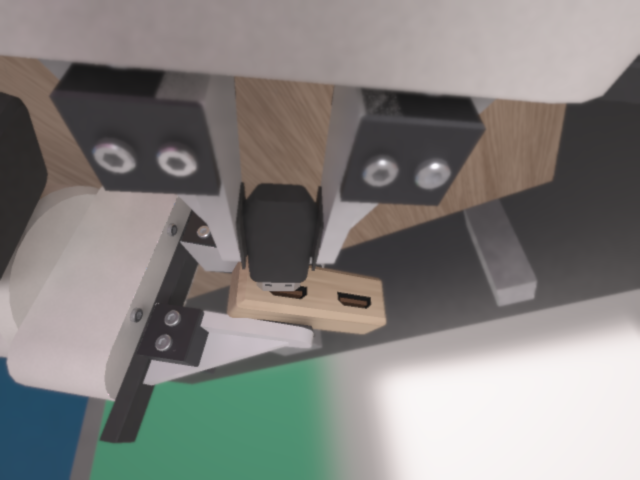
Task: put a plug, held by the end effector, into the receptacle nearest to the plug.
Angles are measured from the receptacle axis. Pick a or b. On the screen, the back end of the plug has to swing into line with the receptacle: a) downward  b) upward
a
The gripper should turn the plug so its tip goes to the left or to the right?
So the tip goes to the left.
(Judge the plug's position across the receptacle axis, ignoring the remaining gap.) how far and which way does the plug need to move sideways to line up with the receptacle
4 mm right
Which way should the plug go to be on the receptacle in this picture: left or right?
right
